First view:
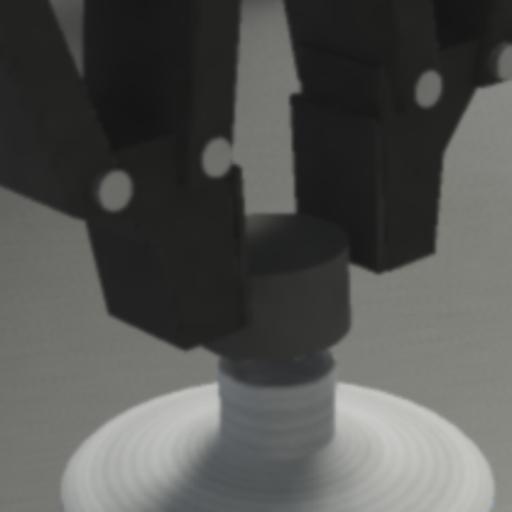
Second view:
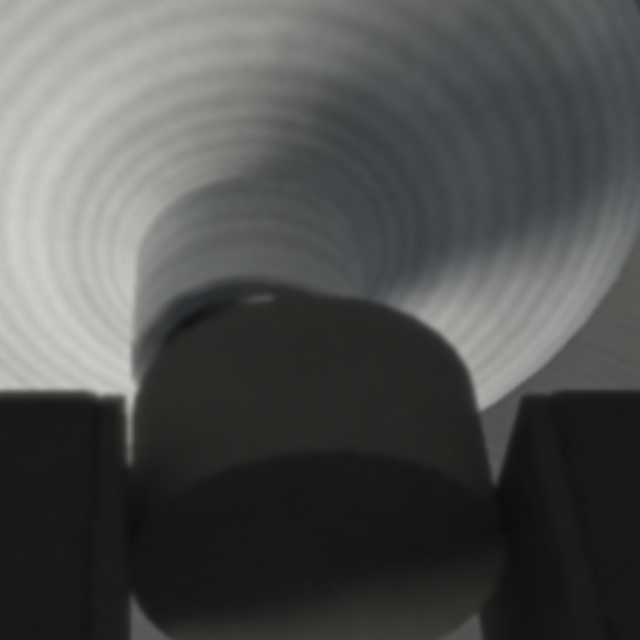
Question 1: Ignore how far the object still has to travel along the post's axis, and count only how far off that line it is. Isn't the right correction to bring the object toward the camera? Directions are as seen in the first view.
No
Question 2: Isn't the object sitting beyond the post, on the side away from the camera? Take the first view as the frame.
No
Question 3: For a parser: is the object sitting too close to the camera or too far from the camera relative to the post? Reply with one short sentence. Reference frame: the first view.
It is too close to the camera.
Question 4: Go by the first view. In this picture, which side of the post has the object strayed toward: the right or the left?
It has strayed toward the left.
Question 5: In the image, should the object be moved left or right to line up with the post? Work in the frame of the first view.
Right
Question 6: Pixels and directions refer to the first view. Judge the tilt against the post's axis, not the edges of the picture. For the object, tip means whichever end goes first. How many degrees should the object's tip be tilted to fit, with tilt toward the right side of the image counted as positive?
-2.5°
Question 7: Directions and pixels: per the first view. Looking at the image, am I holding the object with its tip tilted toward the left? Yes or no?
No
